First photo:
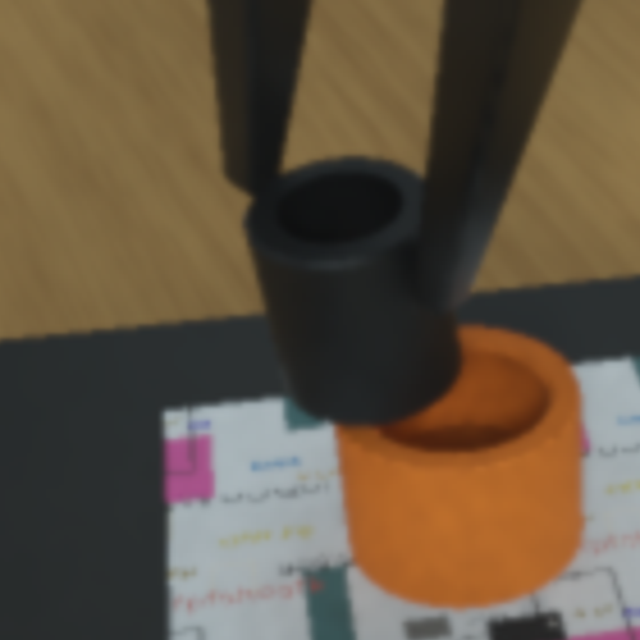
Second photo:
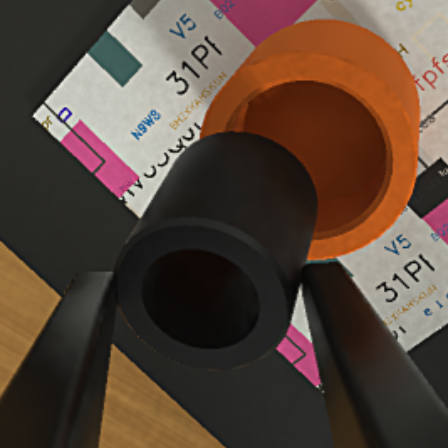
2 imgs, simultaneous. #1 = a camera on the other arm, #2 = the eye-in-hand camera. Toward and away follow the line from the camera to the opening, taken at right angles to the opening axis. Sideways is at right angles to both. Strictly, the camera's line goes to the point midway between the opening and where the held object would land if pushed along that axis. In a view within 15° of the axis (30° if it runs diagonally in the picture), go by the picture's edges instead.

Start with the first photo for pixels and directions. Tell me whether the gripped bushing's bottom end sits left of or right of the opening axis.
Left

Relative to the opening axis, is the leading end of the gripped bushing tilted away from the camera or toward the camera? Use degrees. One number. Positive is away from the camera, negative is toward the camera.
5

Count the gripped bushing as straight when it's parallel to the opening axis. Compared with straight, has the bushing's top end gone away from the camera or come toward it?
Toward

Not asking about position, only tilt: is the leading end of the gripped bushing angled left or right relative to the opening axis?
Right
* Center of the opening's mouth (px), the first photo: (457, 394)
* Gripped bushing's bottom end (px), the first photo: (374, 368)
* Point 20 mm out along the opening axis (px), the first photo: (449, 282)
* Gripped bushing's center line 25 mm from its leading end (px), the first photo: (345, 232)
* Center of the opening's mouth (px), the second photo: (304, 161)
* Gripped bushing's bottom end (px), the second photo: (240, 202)
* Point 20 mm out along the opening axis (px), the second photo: (286, 206)
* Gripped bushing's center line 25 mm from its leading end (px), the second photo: (207, 283)
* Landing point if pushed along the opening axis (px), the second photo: (246, 192)
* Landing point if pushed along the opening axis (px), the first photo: (376, 392)

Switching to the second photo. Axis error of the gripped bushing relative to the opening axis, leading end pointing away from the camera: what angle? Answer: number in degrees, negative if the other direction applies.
-6

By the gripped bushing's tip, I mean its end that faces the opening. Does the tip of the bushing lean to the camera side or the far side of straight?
It leans to the camera side, by 6°.
